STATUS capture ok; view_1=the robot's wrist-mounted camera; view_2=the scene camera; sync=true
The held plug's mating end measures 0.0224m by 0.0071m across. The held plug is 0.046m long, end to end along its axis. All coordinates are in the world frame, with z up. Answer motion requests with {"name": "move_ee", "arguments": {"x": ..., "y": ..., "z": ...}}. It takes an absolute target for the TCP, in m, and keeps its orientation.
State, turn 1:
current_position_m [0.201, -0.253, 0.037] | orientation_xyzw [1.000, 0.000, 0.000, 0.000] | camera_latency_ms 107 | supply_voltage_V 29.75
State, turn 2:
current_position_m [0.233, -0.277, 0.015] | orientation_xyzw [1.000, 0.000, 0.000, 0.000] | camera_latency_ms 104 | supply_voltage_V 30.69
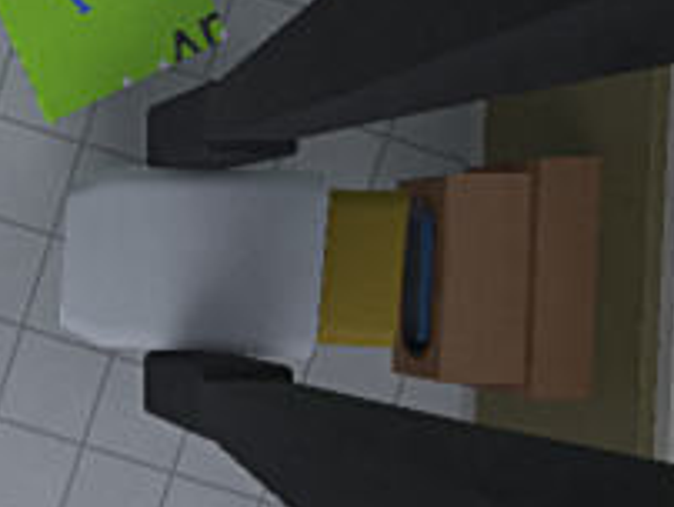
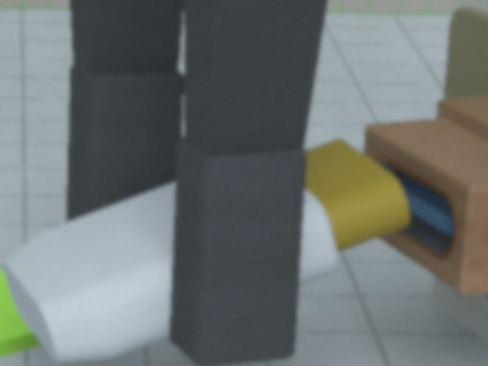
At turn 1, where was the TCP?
[0.201, -0.253, 0.037]
